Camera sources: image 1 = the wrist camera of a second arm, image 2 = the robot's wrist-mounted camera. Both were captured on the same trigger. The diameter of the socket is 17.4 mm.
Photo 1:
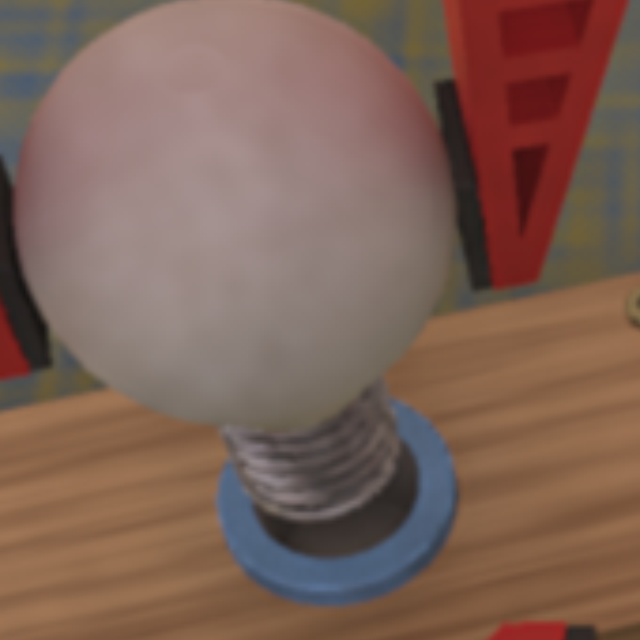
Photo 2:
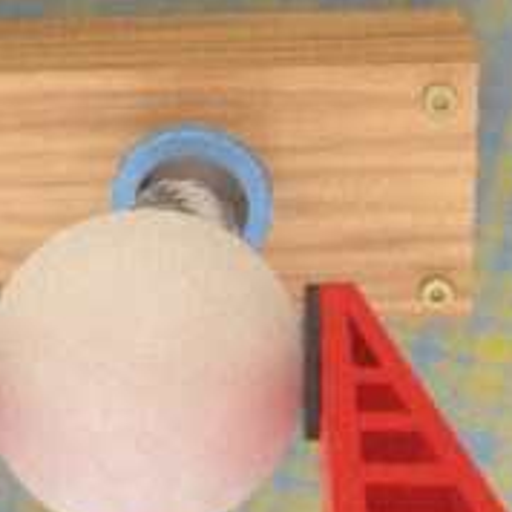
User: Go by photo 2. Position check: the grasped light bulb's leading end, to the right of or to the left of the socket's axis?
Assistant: Left
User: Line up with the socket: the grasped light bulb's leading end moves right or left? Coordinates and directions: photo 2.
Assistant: Right
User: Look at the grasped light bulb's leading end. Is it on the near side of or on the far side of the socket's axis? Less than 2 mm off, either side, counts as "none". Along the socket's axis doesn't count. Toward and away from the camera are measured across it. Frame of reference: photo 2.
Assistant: none
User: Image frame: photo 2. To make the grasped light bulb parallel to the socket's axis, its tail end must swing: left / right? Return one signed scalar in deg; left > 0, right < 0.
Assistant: -2
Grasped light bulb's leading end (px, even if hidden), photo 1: (318, 454)
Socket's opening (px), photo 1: (335, 486)
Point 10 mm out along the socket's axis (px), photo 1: (321, 434)
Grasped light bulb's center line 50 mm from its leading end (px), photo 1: (213, 131)
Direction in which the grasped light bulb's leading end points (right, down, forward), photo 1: [0.00, 0.56, 0.83]
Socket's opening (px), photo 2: (191, 208)
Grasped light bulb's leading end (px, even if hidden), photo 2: (182, 229)
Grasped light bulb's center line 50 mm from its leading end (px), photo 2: (131, 420)
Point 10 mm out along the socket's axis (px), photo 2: (185, 239)
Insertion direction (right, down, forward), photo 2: [0.02, -0.41, 0.91]
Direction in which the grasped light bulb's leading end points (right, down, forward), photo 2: [0.05, -0.38, 0.92]
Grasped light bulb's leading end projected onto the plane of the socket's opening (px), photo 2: (185, 209)
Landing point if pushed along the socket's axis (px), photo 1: (328, 489)
